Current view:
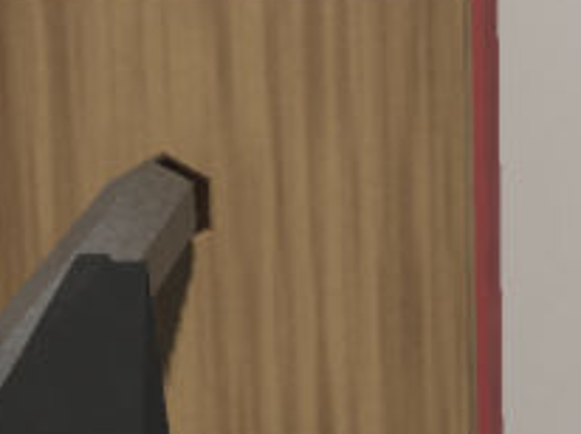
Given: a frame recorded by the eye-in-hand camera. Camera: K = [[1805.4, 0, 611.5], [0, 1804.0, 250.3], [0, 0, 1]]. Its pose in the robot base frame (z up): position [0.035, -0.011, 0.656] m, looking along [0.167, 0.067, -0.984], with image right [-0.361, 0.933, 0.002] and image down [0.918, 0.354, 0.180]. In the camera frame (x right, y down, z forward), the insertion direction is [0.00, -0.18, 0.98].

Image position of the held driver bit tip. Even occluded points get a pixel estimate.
(153, 203)
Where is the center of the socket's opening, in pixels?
(165, 206)
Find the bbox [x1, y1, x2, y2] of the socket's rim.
[122, 160, 208, 251]
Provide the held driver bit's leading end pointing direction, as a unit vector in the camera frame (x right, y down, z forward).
[-0.01, -0.35, 0.94]
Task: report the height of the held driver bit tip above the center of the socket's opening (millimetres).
3.9 mm
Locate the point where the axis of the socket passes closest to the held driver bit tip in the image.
(153, 213)
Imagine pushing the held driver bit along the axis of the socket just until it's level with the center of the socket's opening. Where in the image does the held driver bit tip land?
(165, 196)
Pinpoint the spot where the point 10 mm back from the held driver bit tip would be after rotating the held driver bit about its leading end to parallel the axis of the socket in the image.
(121, 223)
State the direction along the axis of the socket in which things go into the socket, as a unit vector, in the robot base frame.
[0.00, 0.00, -1.00]
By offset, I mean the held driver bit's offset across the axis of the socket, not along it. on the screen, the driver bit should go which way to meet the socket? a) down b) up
a
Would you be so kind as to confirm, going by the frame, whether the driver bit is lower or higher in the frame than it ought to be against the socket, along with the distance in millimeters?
Higher, 0.9 mm
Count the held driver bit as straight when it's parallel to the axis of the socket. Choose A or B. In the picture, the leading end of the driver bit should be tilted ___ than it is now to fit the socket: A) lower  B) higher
A
